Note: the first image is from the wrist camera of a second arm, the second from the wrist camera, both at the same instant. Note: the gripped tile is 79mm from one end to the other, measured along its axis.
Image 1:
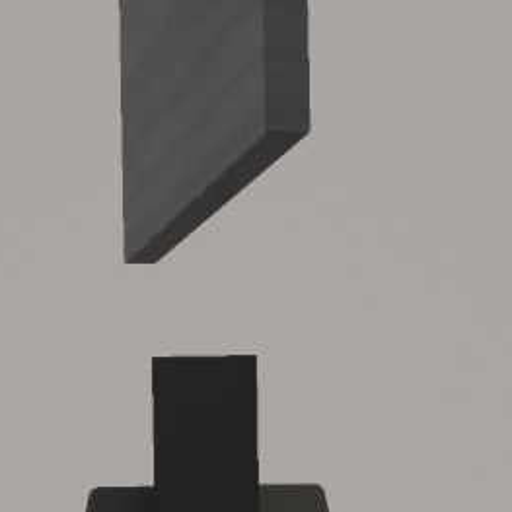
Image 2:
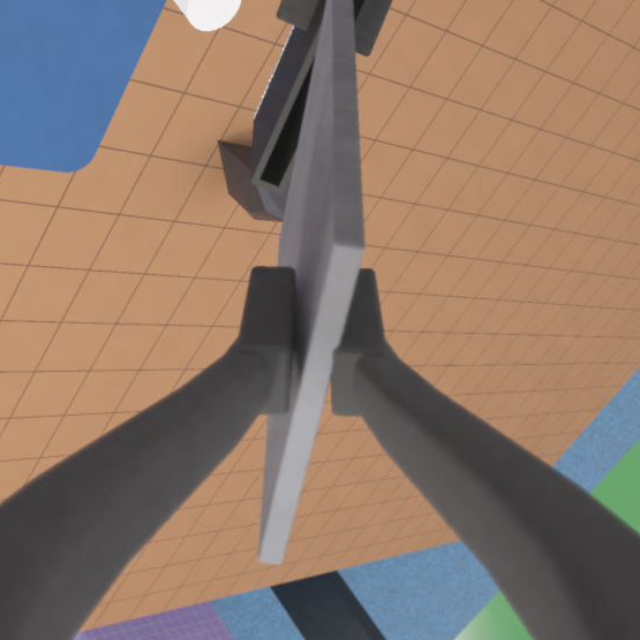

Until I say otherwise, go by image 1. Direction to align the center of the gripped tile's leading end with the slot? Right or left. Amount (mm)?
0.1 mm right
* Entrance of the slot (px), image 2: (324, 60)
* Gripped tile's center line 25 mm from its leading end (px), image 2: (310, 191)
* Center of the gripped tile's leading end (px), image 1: (201, 210)
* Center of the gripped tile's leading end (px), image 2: (312, 118)
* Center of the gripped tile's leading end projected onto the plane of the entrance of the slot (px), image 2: (310, 93)
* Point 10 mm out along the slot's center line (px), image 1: (202, 234)
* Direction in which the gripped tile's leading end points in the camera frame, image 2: [0.01, -0.63, 0.78]
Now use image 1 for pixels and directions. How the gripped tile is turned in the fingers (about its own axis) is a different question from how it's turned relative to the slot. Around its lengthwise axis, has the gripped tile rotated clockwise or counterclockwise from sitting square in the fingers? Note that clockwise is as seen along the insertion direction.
Clockwise
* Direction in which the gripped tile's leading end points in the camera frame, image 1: [0.02, 1.00, 0.00]
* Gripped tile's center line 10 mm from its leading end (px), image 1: (198, 92)
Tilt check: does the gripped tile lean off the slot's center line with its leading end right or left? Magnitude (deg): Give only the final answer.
0°
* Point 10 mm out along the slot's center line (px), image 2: (327, 79)
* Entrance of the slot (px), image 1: (204, 358)
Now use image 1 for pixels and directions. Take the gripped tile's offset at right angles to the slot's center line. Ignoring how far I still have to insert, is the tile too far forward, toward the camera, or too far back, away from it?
It's too far back.
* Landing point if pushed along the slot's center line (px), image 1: (203, 359)
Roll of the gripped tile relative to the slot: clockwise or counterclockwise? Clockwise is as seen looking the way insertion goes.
Counterclockwise
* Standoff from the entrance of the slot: 12.6 mm
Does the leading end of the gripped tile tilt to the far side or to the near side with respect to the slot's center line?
Near side
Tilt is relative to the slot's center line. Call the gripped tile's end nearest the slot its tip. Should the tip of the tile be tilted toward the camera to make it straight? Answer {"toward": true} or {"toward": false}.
{"toward": false}
